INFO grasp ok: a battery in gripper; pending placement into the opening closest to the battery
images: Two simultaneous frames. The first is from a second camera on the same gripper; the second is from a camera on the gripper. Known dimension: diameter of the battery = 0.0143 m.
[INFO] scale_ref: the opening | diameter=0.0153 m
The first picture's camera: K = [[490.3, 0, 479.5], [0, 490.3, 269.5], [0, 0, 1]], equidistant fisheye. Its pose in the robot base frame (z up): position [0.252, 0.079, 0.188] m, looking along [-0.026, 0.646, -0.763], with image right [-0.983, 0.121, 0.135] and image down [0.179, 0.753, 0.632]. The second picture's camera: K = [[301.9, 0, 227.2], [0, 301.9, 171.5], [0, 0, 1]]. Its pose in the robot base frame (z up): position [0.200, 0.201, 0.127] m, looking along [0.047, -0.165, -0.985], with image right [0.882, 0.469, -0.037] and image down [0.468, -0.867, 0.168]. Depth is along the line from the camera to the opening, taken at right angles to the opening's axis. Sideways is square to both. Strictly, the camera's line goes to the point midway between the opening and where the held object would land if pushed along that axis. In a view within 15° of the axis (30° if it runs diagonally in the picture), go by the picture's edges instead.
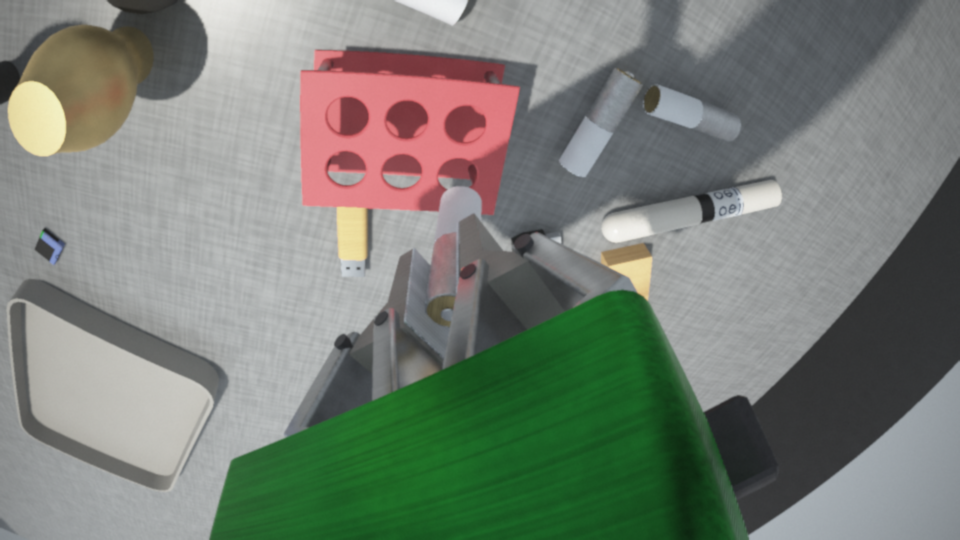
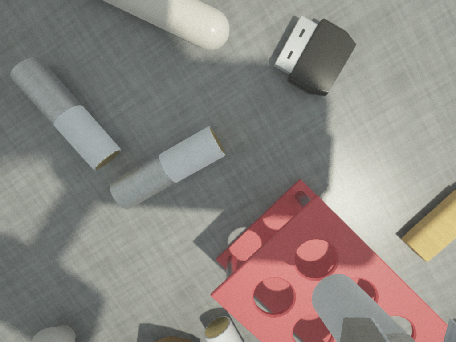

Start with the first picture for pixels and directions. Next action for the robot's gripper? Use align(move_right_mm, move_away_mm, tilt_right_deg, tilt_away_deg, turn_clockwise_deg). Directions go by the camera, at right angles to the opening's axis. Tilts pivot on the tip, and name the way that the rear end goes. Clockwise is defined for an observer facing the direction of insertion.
align(0.7, 1.0, 10, -3, 0)
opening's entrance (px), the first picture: (457,176)
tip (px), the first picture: (461,202)
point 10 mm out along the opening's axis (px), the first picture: (460,189)
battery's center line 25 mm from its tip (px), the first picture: (456,250)
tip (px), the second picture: (333,295)
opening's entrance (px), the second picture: (316,259)
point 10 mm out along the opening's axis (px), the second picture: (323,273)
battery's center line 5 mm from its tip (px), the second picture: (342,305)
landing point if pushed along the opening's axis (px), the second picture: (316,263)
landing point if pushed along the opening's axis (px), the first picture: (455,174)
